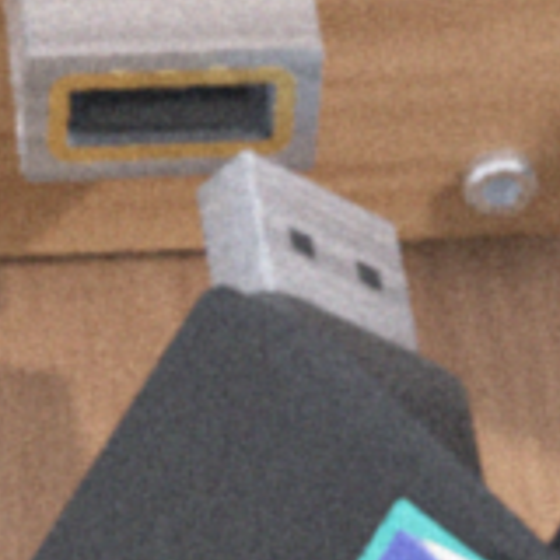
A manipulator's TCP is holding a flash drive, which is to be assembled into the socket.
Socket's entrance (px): (171, 114)
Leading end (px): (295, 205)
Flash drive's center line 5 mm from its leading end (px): (307, 271)
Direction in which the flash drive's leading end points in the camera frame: [-0.14, -0.80, 0.58]
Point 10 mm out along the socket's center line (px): (187, 233)
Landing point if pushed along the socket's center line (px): (284, 134)
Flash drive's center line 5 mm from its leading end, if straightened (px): (304, 266)

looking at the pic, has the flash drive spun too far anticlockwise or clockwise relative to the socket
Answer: clockwise

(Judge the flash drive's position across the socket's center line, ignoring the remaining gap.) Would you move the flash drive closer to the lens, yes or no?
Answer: Yes

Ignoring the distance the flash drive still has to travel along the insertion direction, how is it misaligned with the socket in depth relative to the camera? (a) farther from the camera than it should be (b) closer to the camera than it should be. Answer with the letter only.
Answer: a

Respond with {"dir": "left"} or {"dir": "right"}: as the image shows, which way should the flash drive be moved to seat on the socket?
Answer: {"dir": "left"}

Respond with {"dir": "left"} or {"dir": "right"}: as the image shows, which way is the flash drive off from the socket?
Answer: {"dir": "right"}

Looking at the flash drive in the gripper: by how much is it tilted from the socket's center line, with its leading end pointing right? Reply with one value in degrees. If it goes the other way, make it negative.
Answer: -1

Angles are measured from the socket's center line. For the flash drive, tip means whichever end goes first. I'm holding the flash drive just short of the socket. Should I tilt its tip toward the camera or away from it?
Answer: Away from the camera.
